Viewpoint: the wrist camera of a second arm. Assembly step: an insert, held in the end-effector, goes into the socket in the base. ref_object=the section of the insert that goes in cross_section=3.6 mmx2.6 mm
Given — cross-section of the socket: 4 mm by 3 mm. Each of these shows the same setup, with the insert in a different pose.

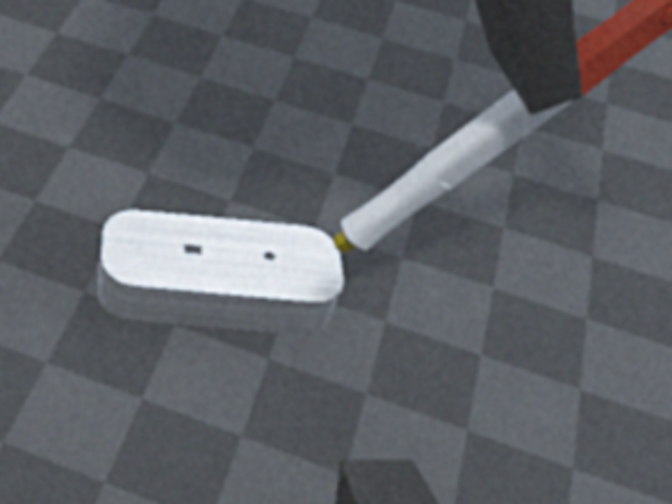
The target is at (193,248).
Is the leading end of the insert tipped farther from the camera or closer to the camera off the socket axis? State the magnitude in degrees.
closer, 13°

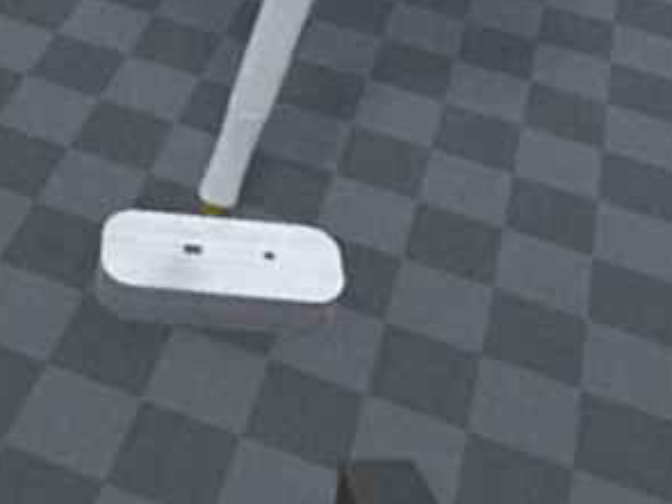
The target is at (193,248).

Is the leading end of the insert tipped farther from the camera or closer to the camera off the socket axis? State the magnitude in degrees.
closer, 9°

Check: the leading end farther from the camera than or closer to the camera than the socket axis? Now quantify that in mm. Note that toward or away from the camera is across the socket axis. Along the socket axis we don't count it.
farther, 3 mm

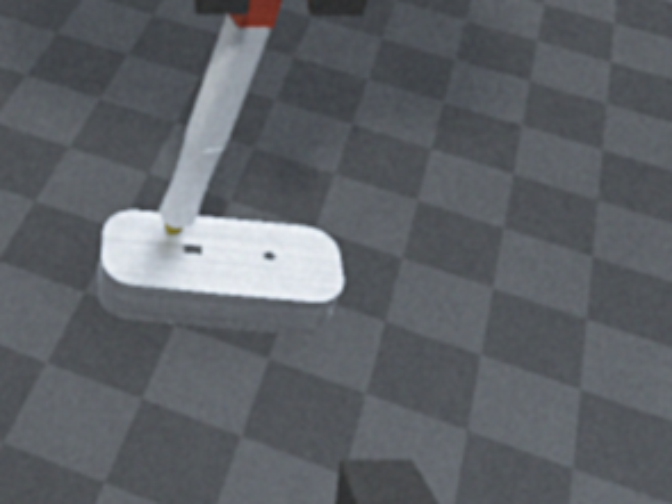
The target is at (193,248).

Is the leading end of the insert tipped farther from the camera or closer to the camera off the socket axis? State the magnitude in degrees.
closer, 3°

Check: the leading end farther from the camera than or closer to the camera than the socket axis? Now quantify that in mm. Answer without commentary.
farther, 3 mm

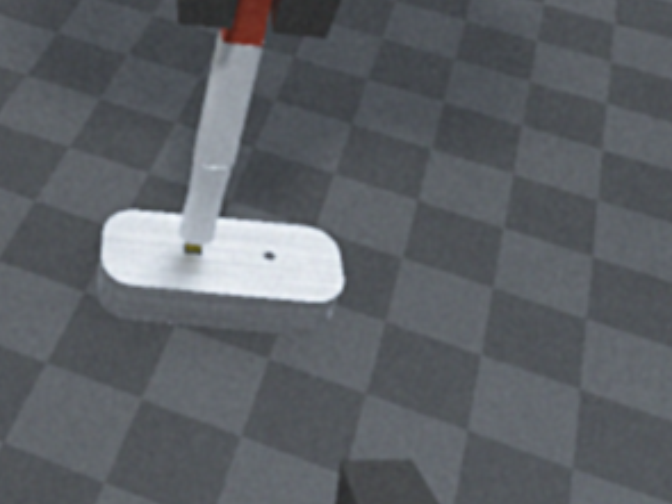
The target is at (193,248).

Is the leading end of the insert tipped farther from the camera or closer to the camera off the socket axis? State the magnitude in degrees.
0°

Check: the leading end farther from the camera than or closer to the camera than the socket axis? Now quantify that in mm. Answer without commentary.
0 mm

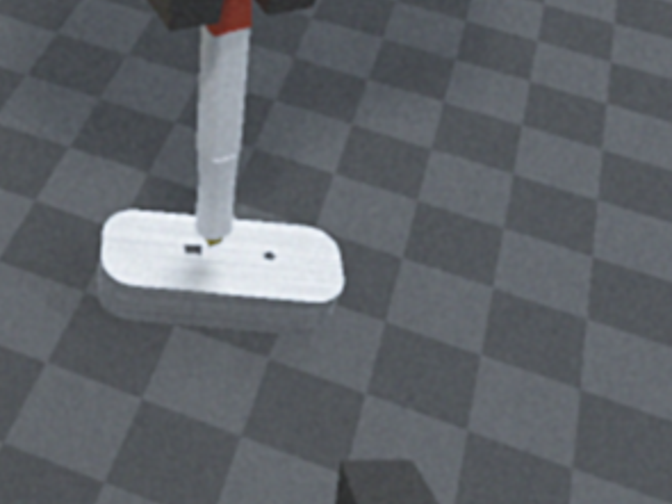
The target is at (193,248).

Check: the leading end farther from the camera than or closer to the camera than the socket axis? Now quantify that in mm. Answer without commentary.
0 mm

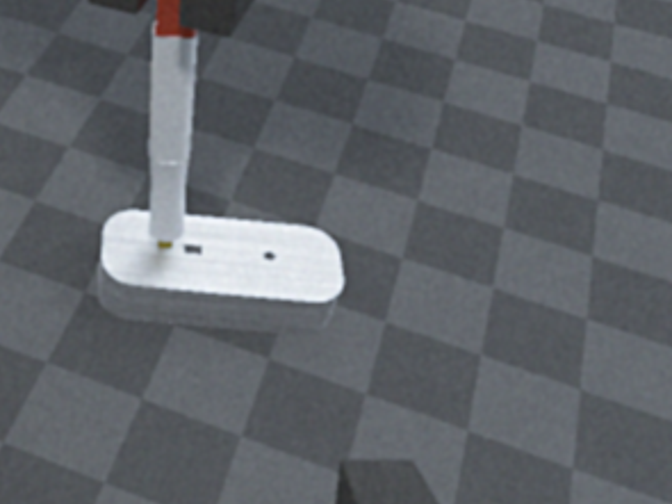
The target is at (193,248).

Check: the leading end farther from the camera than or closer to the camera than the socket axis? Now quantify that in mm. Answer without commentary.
closer, 1 mm

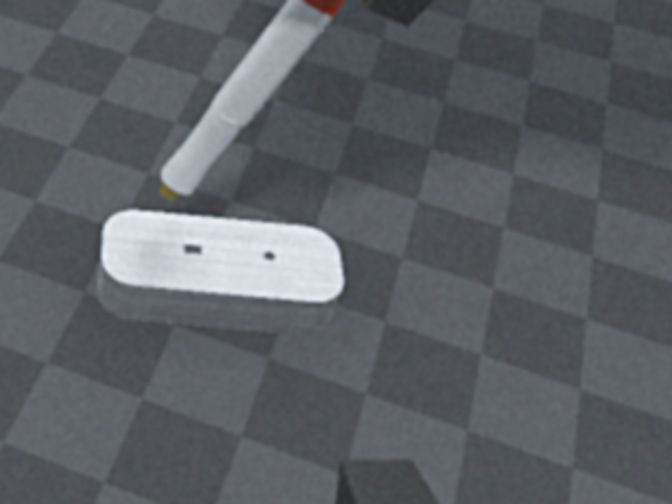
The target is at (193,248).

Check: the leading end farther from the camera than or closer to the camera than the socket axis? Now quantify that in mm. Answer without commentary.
farther, 6 mm

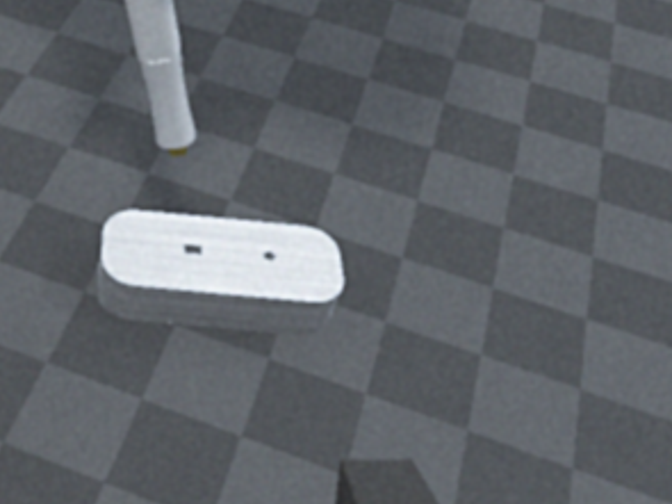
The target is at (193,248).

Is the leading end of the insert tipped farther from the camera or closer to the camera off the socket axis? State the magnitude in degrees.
farther, 5°

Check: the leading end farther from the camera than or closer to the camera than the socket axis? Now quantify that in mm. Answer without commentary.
farther, 3 mm
